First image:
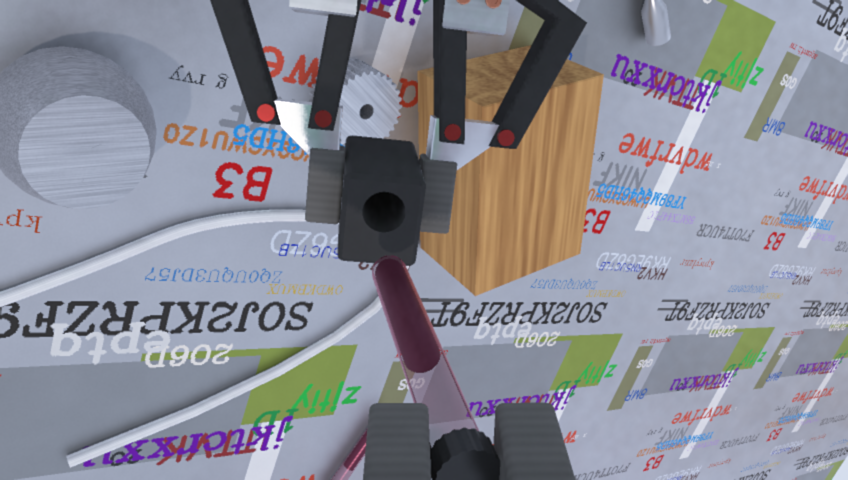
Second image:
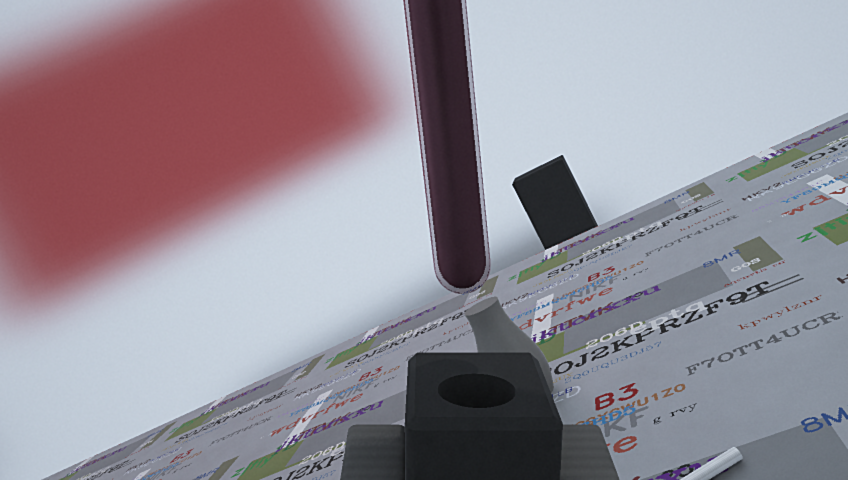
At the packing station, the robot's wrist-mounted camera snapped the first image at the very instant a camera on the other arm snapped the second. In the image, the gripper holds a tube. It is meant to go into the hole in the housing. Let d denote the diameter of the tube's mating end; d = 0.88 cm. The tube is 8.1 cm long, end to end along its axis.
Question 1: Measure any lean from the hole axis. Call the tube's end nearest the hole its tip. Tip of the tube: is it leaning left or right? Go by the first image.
Left.
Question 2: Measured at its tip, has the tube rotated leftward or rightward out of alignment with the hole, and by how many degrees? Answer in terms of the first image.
Leftward, 7°
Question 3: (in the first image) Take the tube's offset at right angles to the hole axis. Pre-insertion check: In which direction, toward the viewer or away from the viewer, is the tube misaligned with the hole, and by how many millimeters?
Away from the viewer, 10.1 mm
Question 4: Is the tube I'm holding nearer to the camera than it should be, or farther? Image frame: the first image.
It's farther than it should be.
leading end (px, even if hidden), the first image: [386, 265]
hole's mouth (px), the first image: [384, 212]
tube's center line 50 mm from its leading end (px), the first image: [427, 371]
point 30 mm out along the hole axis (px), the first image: [389, 258]
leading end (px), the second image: [464, 291]
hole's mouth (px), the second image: [476, 389]
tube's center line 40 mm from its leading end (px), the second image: [437, 27]
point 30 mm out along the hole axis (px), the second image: [480, 187]
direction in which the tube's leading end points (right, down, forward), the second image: [0.11, 0.96, 0.25]
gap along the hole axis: 11.9 mm
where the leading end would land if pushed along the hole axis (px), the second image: [463, 362]
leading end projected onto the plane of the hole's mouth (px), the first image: [384, 247]
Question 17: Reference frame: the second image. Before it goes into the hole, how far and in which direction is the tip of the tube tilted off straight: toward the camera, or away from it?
2° away from the camera
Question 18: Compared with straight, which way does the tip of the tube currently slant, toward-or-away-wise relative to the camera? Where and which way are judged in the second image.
Away from the camera
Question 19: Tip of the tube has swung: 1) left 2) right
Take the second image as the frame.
2
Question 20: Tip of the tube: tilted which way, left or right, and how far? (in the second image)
6° to the right
